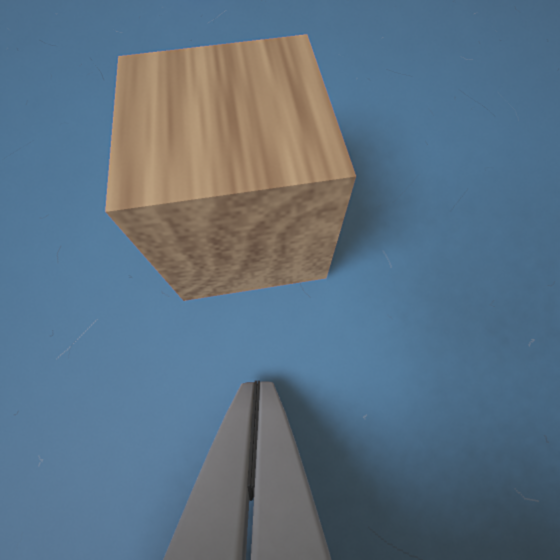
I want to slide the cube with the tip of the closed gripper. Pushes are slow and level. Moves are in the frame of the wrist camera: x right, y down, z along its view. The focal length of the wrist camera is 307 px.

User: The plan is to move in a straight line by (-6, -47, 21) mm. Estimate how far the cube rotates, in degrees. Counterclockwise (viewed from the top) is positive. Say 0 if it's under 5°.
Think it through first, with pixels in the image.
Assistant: The push goes from (258, 387) to (247, 266).
In the image, it goes mostly up.
The center of mass is at (237, 183). Projected to the push's height, it's at (245, 223).
The push's line passes through the center of mass.
Pushing up, through the center of mass, slides it with almost no turn.
Answer: 0

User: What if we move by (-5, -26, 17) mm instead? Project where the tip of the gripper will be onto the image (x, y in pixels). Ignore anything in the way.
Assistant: (250, 314)

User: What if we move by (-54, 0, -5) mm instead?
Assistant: (107, 392)
